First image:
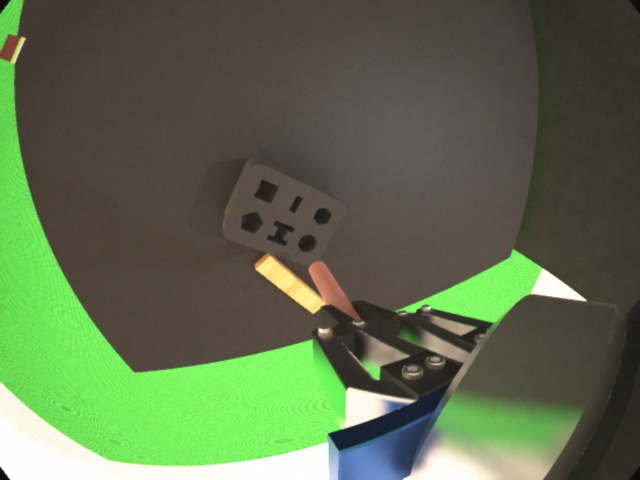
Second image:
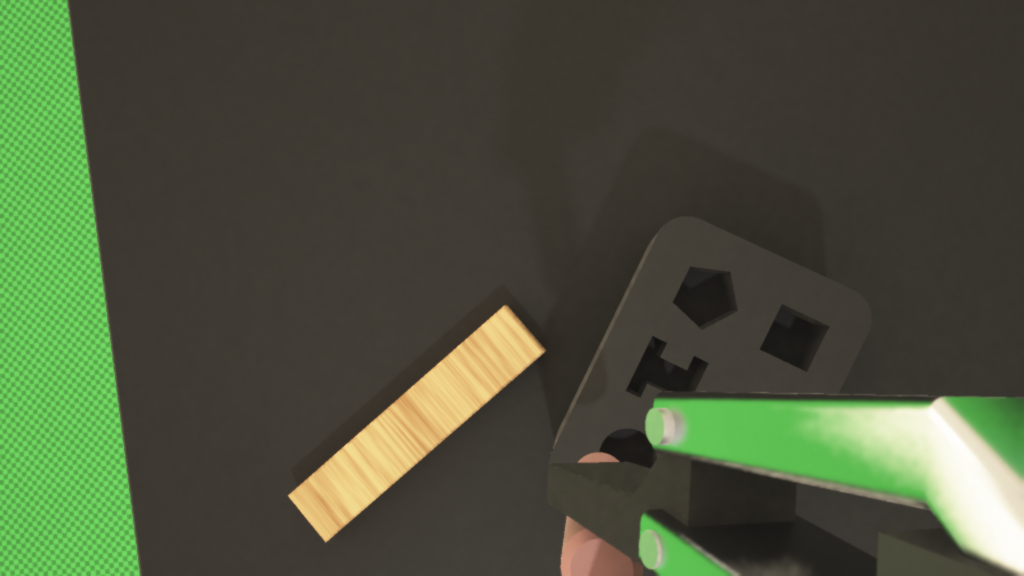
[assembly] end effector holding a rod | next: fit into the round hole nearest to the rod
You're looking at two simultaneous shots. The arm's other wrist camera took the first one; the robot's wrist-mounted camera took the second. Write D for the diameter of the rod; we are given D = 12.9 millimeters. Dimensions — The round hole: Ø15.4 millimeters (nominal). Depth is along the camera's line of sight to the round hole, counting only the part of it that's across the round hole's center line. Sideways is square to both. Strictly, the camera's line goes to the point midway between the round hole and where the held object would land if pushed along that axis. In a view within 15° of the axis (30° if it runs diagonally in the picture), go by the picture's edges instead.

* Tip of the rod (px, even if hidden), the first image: (316, 267)
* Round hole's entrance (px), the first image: (307, 243)
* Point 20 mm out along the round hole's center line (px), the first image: (315, 256)
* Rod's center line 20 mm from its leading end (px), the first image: (326, 283)
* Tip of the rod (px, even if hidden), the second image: (599, 478)
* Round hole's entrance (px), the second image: (627, 457)
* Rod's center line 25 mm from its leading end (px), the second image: (599, 504)
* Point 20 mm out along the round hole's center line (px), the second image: (631, 473)
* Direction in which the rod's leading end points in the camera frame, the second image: [0.11, 0.03, 0.99]
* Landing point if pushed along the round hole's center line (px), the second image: (598, 459)
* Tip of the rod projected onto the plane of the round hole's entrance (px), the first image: (307, 252)

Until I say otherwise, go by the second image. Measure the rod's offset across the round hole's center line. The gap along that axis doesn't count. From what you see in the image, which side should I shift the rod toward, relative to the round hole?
The right

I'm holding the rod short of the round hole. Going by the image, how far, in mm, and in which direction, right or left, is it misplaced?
8 mm, left
